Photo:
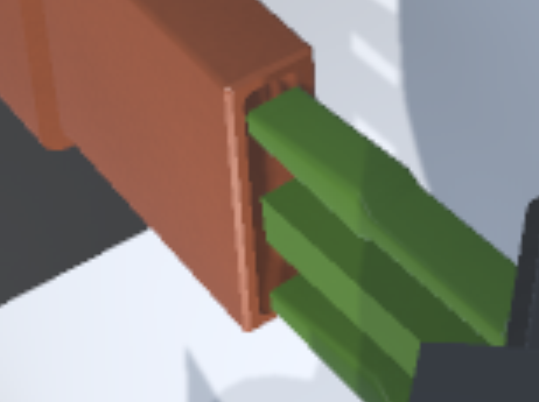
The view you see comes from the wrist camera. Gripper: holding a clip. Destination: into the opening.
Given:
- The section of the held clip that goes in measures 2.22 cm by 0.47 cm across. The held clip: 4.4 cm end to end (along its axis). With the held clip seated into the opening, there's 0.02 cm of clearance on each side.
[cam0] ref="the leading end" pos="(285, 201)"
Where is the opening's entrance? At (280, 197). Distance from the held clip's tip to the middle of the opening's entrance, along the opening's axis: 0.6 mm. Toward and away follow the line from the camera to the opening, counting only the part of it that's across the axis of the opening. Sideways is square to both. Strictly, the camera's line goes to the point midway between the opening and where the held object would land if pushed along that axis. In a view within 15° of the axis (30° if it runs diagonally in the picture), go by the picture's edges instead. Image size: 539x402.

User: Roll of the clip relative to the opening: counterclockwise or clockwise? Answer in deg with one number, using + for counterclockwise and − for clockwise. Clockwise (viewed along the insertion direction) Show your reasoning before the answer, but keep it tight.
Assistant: Across its leading end, its midline runs from (259, 216) to (311, 186)
Matched to the opening, that would run from (259, 215) to (311, 187)
So it's rolled about 1° counterclockwise
Answer: 1

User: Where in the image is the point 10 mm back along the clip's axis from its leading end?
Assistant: (366, 272)

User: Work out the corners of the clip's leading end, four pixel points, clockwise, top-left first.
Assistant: (246, 112), (299, 84), (321, 281), (272, 312)

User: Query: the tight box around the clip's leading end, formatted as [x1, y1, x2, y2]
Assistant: [246, 84, 321, 312]

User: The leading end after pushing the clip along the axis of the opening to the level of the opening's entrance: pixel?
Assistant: (281, 196)

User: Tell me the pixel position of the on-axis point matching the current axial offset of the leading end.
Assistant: (285, 201)
